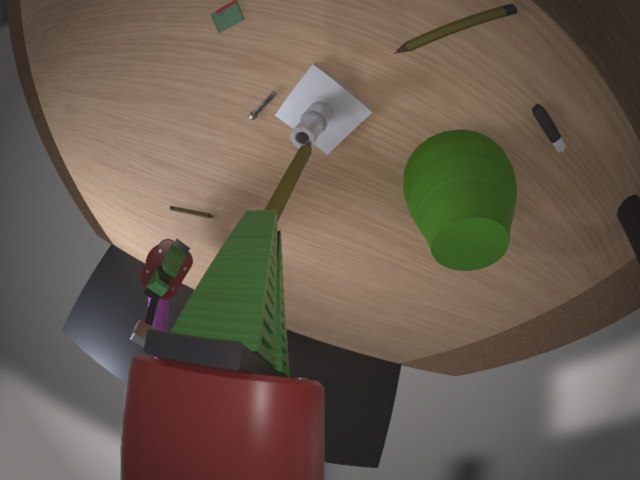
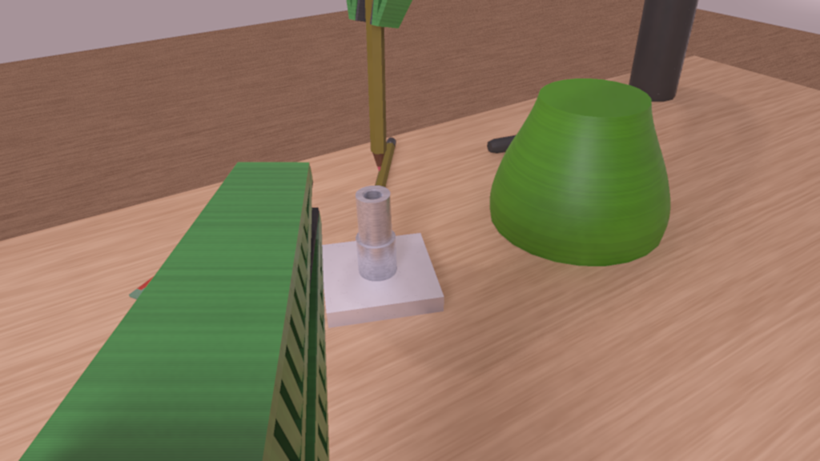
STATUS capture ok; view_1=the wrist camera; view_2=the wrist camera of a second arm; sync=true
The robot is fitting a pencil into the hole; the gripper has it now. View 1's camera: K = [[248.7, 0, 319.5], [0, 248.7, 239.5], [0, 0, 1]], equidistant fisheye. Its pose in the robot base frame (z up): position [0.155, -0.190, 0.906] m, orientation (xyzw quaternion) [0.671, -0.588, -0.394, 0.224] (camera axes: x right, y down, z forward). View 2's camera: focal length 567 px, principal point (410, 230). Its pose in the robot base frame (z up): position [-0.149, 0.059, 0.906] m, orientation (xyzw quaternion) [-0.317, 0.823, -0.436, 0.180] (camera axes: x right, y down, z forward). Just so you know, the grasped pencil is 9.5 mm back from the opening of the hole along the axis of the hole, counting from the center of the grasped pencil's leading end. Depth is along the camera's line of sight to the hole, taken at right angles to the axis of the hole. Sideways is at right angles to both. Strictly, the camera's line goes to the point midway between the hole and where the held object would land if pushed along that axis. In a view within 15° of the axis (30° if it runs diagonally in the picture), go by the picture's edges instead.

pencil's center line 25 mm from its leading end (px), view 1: (300, 159)
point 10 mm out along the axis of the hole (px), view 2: (371, 178)
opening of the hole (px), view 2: (372, 194)
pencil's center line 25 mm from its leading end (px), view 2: (378, 130)
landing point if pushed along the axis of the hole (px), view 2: (380, 185)
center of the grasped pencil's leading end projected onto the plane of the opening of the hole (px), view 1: (314, 135)
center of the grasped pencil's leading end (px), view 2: (379, 170)

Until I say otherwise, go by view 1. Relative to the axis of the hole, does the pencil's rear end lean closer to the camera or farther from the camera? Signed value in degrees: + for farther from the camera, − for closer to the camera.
0
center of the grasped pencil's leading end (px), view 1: (311, 141)
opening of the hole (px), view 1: (302, 138)

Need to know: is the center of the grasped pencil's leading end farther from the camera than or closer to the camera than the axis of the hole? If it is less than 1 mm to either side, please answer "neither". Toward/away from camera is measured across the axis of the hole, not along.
closer

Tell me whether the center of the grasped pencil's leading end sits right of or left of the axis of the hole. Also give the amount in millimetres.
6.6 mm right

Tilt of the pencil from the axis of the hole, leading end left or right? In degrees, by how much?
1 deg left
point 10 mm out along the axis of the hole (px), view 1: (297, 144)
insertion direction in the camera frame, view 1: [0.27, -0.76, 0.59]

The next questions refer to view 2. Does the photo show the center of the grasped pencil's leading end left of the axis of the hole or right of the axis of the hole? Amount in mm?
4.5 mm right

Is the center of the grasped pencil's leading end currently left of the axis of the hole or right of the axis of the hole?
right
